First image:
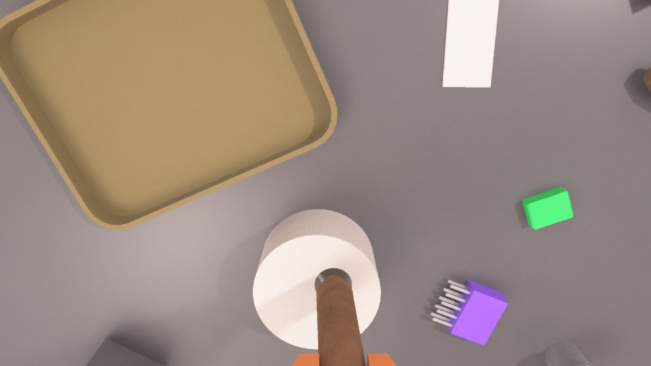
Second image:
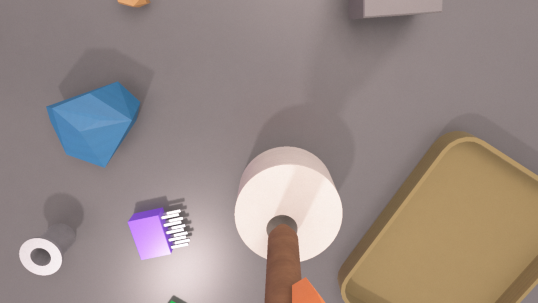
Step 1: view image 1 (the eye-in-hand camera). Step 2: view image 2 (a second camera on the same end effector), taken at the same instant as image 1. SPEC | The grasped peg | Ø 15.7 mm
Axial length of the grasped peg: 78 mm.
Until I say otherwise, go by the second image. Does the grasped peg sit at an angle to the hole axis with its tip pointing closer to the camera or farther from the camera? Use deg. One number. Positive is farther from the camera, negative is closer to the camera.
-1
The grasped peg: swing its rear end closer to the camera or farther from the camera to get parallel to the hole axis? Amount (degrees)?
closer, 1°
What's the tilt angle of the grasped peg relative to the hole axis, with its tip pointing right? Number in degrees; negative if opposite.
2
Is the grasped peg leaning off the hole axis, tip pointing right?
yes
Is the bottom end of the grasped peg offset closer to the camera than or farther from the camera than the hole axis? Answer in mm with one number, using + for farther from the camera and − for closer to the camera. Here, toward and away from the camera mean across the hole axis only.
0.8
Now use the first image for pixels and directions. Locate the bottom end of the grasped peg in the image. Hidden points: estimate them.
[333, 283]
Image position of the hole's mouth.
[333, 285]
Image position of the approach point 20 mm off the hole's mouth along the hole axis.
[334, 308]
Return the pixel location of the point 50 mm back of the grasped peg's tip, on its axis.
[340, 352]
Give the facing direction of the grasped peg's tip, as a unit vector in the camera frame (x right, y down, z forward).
[-0.03, -0.28, 0.96]
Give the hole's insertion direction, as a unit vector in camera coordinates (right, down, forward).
[0.00, -0.29, 0.96]
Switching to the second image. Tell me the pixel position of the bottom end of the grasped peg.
[282, 230]
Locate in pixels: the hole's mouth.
[282, 229]
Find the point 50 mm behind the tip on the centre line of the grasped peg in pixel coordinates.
[283, 289]
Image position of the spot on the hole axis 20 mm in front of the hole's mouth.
[283, 248]
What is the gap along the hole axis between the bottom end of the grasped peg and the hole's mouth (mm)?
0.3 mm
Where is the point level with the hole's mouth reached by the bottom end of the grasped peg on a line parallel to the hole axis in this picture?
[282, 230]
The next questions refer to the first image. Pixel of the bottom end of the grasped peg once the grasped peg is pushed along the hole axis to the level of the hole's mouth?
[333, 283]
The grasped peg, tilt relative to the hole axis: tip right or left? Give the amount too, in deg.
left, 2°
